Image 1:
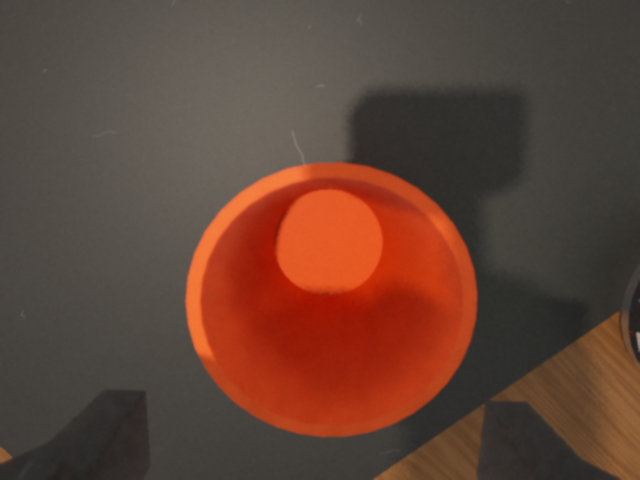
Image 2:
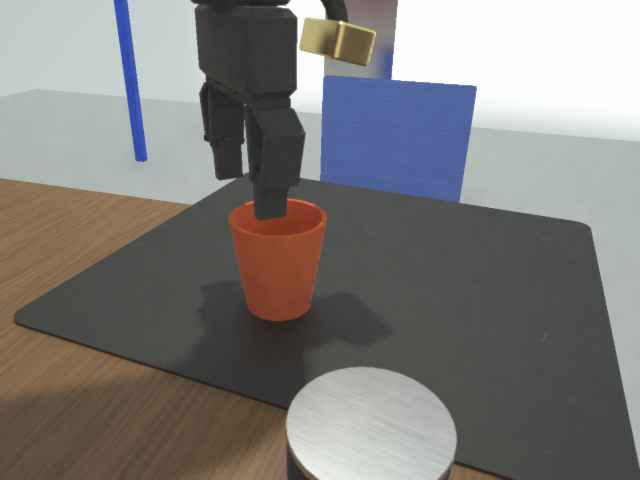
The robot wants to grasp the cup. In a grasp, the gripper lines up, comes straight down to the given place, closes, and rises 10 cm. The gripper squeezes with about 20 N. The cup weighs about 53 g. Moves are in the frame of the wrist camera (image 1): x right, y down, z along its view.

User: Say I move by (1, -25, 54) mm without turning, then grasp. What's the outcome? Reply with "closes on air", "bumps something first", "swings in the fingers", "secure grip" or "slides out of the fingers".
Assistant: bumps something first

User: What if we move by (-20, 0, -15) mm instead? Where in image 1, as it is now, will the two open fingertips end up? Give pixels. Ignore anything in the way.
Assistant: (14, 463) and (404, 474)

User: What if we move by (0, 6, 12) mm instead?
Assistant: (167, 431) and (463, 440)
